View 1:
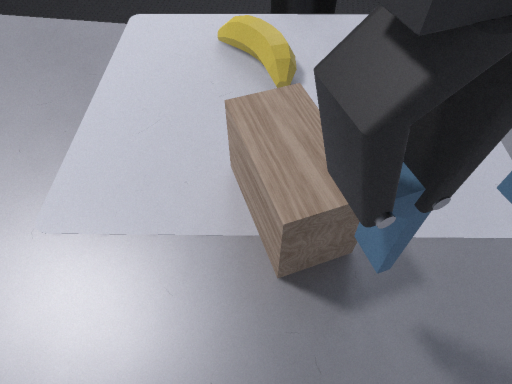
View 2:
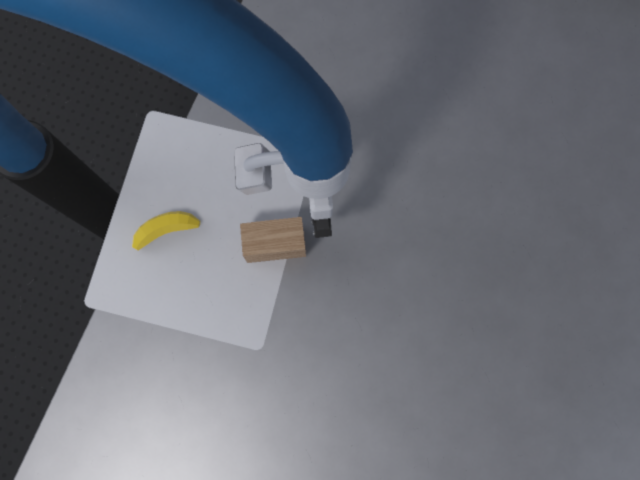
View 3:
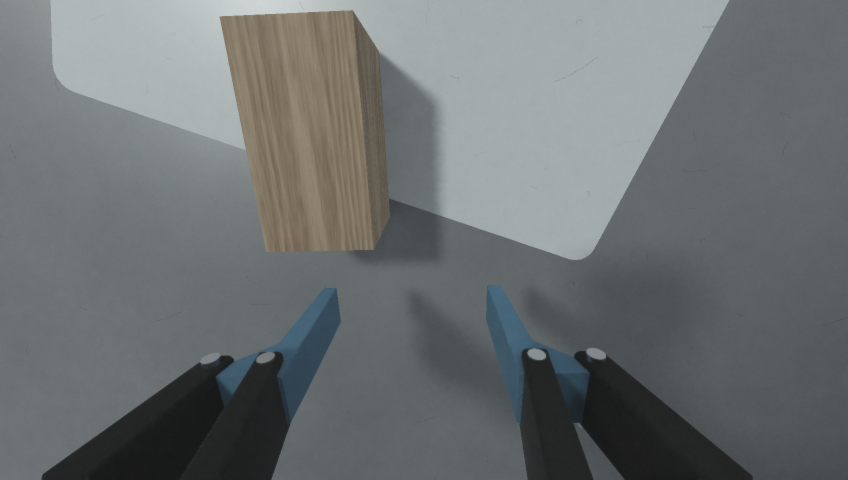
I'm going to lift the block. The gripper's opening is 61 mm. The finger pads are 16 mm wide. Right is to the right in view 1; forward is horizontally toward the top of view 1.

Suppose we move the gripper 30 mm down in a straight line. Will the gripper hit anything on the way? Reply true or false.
false
